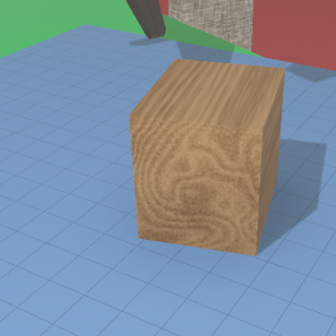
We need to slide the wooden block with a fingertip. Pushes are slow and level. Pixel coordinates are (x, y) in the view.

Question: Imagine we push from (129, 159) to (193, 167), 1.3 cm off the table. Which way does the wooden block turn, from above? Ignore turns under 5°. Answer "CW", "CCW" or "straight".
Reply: CW
